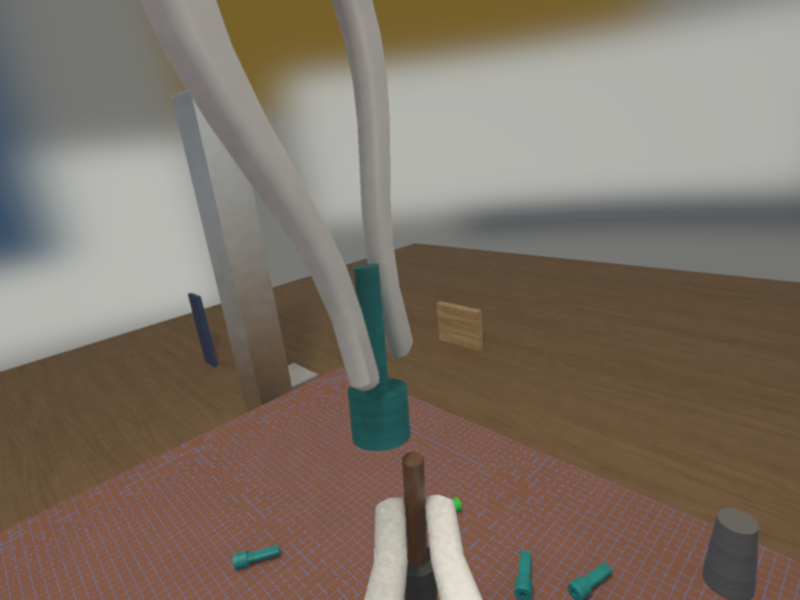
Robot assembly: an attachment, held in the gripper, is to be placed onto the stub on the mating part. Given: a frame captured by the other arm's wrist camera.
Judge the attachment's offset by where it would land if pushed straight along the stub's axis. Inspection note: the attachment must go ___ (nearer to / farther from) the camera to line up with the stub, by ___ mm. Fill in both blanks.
Nearer to, 4.8 mm
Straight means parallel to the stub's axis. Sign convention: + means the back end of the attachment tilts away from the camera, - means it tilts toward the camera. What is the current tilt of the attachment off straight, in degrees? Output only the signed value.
+9
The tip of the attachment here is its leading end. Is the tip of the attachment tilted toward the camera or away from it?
toward
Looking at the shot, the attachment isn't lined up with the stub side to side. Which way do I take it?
Right
